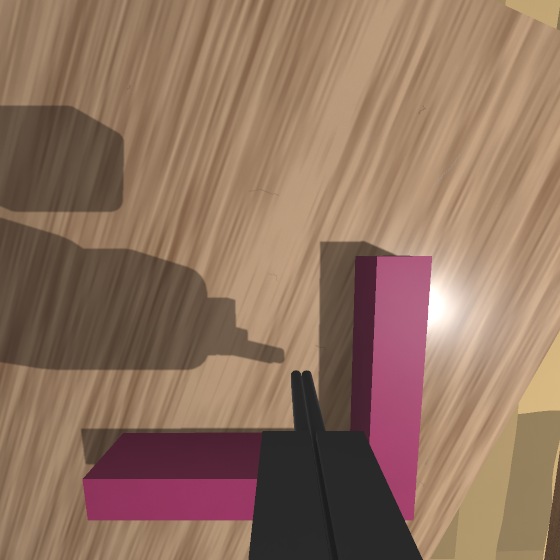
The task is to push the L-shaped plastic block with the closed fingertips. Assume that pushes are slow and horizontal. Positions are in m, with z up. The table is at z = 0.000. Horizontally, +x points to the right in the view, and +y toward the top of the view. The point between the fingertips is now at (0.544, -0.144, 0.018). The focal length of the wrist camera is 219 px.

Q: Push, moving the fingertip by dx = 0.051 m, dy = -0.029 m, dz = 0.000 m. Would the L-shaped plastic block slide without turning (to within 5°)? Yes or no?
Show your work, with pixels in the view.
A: The push goes from (301, 377) to (395, 428).
In the view, it goes mostly right.
The center of mass is at (302, 429). Projected to the push's height, it's at (303, 434).
The push's line passes above the center of mass.
Pushing right, above the center of mass, turns it clockwise.
Answer: No
